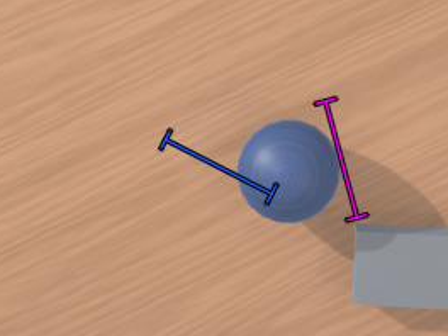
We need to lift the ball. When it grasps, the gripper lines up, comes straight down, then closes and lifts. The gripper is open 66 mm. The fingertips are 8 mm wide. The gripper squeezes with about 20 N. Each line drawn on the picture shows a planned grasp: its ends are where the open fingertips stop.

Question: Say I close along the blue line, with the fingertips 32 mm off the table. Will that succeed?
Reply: No.
